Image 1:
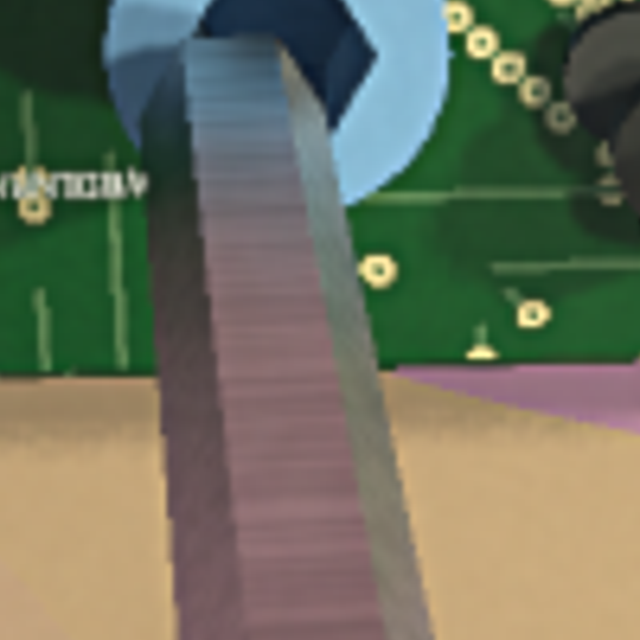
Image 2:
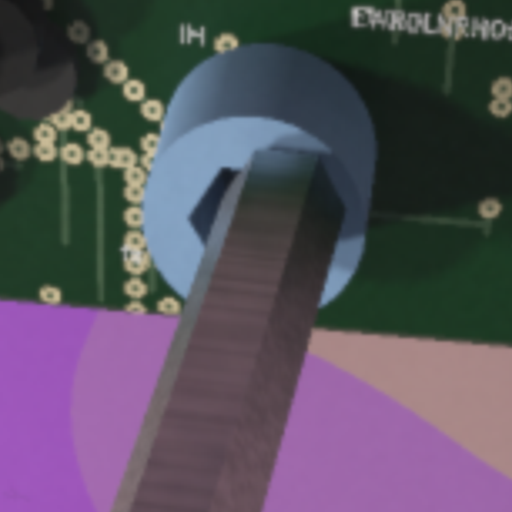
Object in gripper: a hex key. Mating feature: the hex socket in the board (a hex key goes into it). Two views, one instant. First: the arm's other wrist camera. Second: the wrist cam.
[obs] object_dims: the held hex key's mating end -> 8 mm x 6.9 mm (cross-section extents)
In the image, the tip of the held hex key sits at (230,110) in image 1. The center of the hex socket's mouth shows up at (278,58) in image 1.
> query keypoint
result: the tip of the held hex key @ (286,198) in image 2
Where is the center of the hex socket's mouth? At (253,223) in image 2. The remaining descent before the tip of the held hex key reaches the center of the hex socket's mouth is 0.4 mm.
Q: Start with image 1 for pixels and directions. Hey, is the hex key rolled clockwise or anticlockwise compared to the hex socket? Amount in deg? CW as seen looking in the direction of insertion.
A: 0 deg
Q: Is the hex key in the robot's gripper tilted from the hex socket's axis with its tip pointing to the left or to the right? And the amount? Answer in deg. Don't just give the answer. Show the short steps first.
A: Tip at (230,110)
30 mm back along its center line: (272,405)
If it were straight, that would be at (222,408)
The difference has a component of 50.2 px to the right
At about 28.21 px/mm, that's 50.2 / 28.21 = 1.8 mm
Its tail end leans asin(1.8 / 30) = 3° that way, so its tip points to the left
=> left, 3 deg
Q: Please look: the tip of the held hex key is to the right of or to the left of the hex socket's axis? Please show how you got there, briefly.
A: Tip at (230,110), hex socket at (278,58)
Gap along the axis ≈ 0.4 mm
Pushed straight in, it lands at (230,107)
Its miss has a component of 46.7 px to the left
Scale that way ≈ 23.29 px/mm
Offset = 46.7 / 23.29 = 2.0 mm
=> left
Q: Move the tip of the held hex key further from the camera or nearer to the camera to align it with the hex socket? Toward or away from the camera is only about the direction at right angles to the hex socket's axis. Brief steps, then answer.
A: Image 1: tip at (230,110), hex socket at (278,58)
Image 2: tip at (286,198), hex socket at (253,223)
Let g be the gap along the axis, d the offset away from image 1's camera, and s the offset to the right in image 1
s ≈ -2.0 mm
In image 1 it looks 2.2 mm out along the axis: 0.33 g + 0.94 d + 0.02 s = 2.2
In image 2 it looks -2.0 mm out along the axis: 0.48 g - 0.87 d + 0.1 s = -2.0
Solving: g = 0.3 mm, d = 2.3 mm
=> nearer
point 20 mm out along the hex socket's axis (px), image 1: (279,237)
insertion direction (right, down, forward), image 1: [-0.01, -0.50, 0.87]
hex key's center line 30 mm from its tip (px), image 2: (203,456)
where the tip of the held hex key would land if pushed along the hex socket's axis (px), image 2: (286,196)
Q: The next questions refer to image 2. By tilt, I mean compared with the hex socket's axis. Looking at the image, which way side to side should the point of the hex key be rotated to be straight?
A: Left
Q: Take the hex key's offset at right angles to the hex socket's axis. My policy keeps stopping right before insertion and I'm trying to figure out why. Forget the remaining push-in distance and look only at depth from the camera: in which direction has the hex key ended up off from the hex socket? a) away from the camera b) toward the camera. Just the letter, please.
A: b
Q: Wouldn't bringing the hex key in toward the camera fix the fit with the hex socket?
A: No
